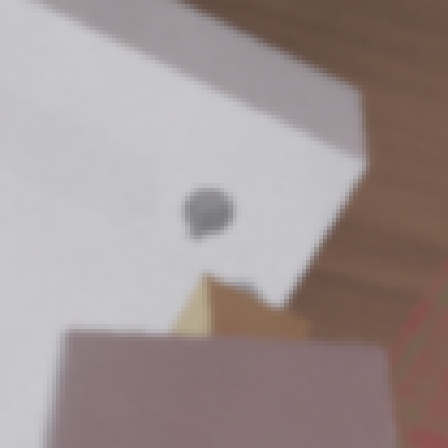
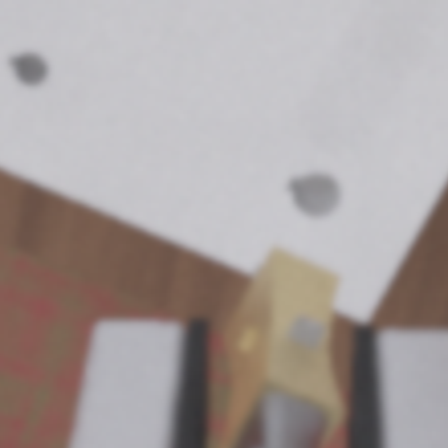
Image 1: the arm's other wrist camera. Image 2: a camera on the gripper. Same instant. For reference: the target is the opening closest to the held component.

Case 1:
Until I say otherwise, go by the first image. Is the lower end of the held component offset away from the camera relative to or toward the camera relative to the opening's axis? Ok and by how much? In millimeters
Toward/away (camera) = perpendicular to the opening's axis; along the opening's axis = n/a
3 mm away
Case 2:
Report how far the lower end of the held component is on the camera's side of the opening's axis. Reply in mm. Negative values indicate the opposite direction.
-3
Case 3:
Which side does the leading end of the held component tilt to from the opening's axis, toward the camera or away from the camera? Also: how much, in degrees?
0°
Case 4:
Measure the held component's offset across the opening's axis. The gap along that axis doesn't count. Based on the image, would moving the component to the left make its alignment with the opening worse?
No
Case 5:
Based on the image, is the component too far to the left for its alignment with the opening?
No
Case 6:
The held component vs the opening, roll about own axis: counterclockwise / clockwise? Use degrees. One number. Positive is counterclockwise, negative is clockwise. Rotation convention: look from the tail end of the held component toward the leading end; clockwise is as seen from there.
-1
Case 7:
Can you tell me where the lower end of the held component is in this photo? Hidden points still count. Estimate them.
(239, 301)
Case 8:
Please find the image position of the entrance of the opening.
(208, 211)
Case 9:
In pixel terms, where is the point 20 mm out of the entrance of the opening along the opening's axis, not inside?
(202, 313)
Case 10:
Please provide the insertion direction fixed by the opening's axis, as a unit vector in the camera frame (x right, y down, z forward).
[0.05, -0.60, 0.80]
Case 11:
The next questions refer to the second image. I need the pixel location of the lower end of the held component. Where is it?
(282, 279)
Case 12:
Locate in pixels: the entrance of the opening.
(317, 195)
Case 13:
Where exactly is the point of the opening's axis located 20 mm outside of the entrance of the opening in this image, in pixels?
(316, 293)
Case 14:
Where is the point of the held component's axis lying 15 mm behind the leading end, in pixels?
(279, 361)
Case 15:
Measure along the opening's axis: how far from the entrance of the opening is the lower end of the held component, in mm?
11 mm
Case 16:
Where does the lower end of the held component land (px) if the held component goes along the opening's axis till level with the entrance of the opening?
(284, 224)
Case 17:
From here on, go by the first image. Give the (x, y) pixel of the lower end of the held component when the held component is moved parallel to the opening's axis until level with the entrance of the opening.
(241, 243)
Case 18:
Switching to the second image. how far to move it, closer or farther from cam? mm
closer, 3 mm
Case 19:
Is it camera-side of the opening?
No.
